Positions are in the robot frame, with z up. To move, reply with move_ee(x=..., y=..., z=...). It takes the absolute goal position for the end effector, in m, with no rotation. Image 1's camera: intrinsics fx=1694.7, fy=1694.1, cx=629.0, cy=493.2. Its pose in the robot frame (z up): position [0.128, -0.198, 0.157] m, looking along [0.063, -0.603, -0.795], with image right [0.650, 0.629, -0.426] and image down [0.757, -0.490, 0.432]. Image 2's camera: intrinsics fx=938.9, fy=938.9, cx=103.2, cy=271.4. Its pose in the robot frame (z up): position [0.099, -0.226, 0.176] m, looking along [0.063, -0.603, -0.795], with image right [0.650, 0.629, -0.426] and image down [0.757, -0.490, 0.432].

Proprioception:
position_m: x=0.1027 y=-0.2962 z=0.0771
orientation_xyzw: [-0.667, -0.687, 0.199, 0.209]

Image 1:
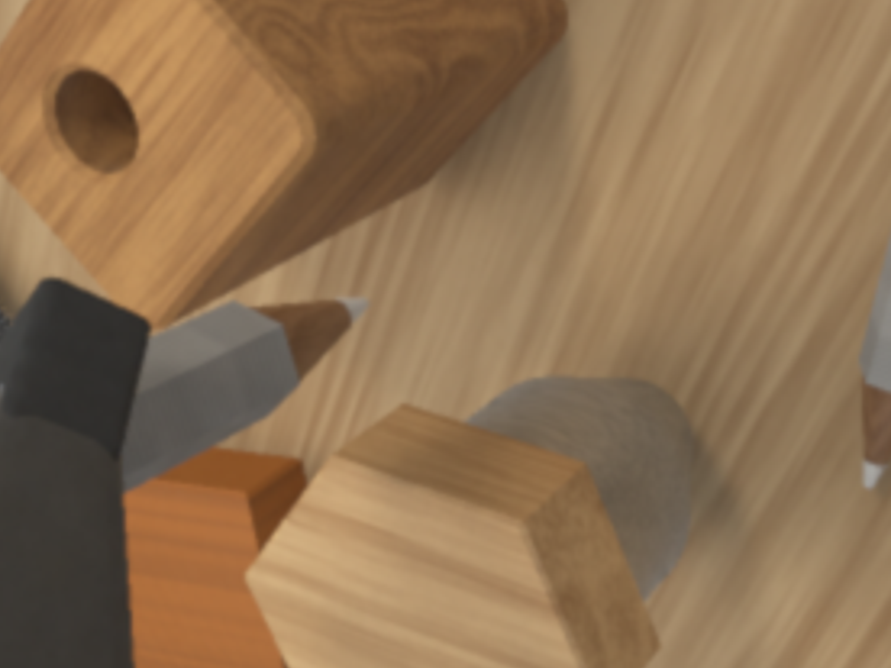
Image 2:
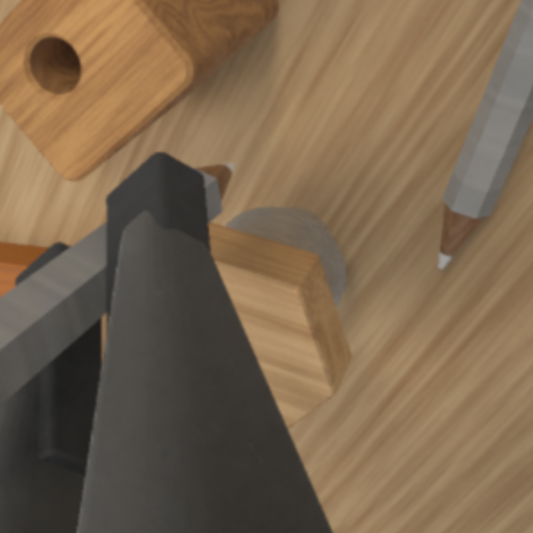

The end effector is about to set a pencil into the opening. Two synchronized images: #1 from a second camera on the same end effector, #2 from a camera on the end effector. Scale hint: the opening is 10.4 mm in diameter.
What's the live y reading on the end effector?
-0.2962 m
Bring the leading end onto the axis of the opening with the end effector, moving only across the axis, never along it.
move_ee(x=0.0699, y=-0.3151, z=0.0771)
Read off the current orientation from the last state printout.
[-0.667, -0.687, 0.199, 0.209]
